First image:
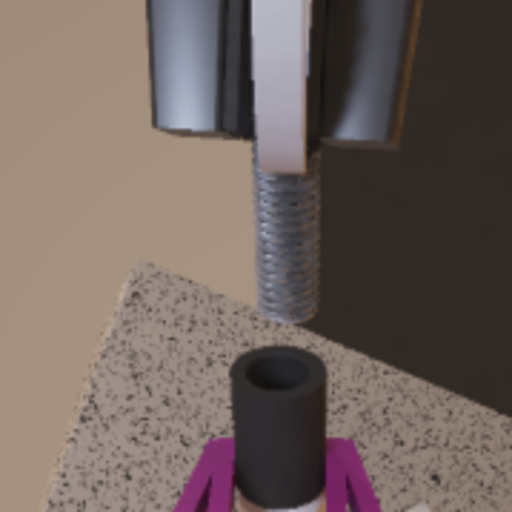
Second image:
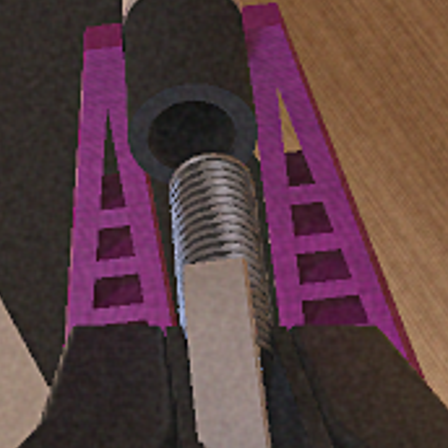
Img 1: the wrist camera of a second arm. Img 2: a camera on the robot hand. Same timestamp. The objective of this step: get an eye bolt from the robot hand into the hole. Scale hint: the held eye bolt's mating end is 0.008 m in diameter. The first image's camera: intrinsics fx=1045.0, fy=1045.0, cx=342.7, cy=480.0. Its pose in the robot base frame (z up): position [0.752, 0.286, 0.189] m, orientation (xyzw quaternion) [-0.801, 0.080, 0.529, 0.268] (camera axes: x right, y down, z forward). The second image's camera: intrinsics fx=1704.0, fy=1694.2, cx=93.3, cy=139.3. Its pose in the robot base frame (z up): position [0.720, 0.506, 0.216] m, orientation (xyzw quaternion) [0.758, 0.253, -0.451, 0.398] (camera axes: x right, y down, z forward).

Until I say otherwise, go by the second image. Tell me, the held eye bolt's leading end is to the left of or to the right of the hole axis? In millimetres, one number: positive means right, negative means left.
1.3
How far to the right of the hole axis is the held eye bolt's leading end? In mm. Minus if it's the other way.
1.3
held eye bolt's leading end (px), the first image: [287, 308]
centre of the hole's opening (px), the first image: [278, 371]
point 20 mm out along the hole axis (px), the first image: [274, 231]
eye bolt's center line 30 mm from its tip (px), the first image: [284, 66]
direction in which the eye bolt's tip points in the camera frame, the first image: [-0.02, 0.77, 0.64]
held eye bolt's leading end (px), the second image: [211, 184]
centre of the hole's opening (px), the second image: [192, 136]
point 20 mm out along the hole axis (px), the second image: [204, 272]
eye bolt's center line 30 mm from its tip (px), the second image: [237, 418]
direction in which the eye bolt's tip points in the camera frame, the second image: [-0.02, -0.61, 0.79]
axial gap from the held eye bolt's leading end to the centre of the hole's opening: 8.8 mm
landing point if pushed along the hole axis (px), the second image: [205, 127]
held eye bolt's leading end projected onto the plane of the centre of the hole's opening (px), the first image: [288, 367]
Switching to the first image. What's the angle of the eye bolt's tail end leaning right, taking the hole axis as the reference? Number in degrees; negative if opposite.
0
